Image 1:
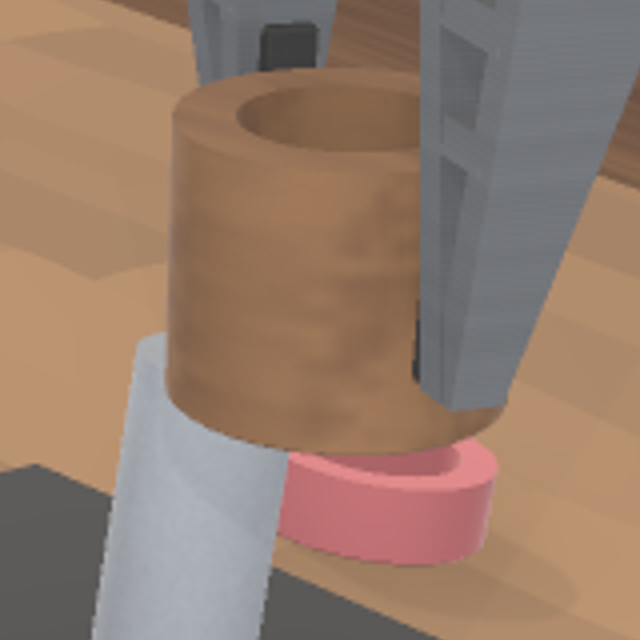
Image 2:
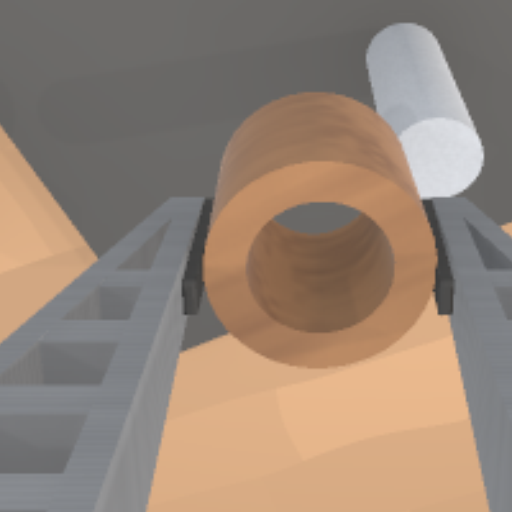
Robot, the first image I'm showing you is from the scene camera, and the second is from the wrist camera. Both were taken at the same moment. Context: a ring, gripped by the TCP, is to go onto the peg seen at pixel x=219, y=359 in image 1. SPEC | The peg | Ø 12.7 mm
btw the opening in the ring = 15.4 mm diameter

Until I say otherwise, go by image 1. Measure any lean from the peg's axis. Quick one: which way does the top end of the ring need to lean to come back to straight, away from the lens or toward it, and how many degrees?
Away from the lens, 4°

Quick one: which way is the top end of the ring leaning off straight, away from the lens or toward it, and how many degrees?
Toward the lens, 4°

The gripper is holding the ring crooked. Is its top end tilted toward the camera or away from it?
toward

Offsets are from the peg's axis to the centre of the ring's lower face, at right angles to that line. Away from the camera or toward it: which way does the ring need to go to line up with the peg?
away

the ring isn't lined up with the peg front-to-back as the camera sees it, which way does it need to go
back, away from the camera

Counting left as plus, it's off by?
-8.6 mm

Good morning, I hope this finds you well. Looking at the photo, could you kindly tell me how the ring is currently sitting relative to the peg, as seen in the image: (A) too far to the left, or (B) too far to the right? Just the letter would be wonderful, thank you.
B

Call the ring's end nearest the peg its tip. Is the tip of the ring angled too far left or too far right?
Too far right

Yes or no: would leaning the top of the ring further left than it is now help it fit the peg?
no
